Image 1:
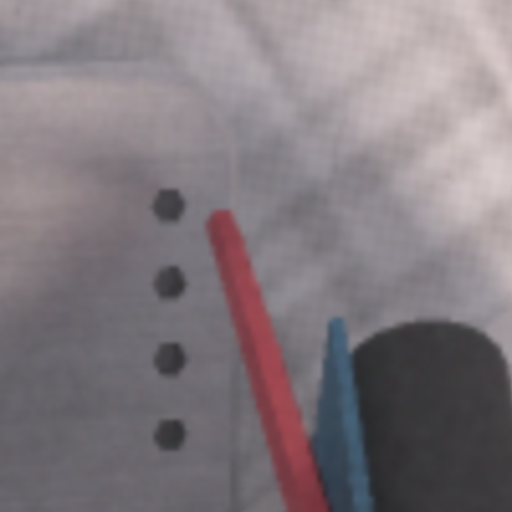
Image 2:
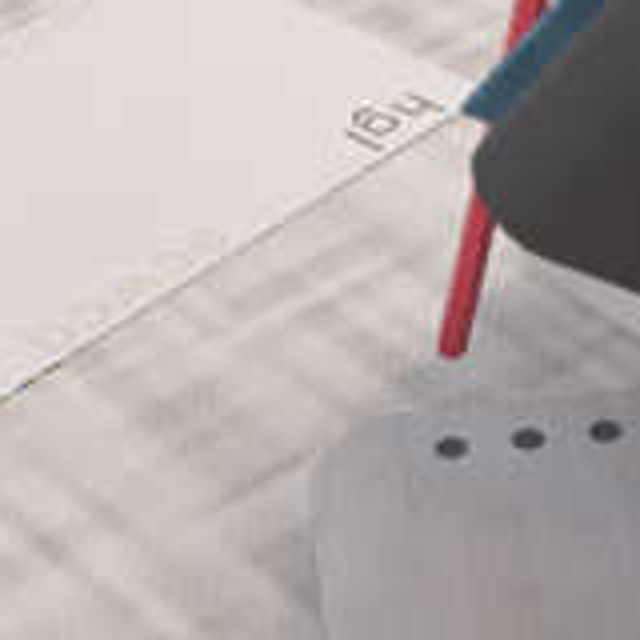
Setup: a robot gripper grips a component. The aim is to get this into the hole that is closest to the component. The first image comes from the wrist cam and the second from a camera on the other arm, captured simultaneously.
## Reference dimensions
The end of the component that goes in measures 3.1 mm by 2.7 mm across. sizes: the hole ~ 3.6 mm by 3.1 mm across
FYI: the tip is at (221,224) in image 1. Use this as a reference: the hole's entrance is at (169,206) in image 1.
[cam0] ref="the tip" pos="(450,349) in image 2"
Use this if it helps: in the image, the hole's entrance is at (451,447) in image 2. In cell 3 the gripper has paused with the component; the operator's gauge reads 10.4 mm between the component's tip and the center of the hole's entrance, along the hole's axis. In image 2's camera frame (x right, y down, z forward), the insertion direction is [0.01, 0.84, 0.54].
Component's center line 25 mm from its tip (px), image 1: (248,310)
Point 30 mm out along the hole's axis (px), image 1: (277,247)
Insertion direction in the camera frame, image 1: [-0.23, -0.21, 0.95]
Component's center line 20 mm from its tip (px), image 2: (483,205)
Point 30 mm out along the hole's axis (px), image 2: (439,187)
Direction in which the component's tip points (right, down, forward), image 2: [-0.18, 0.69, 0.70]
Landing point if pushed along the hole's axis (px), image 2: (454,435)
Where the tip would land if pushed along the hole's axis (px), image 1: (186,211)
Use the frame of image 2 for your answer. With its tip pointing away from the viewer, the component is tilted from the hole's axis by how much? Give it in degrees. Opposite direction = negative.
13
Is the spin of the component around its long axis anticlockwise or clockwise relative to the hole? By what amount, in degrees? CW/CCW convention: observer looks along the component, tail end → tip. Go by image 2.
Hard to tell from this view: somewhere between 20° clockwise and 19° anticlockwise. I'd look again from closer, or from another side.
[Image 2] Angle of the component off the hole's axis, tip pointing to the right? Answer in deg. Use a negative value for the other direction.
-10
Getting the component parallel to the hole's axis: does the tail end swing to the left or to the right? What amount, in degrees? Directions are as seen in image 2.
10° left
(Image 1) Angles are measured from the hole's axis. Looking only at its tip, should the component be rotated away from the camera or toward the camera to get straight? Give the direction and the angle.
Toward the camera, 9°
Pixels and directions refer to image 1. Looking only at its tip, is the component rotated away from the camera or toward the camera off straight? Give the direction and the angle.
Away from the camera, 9°
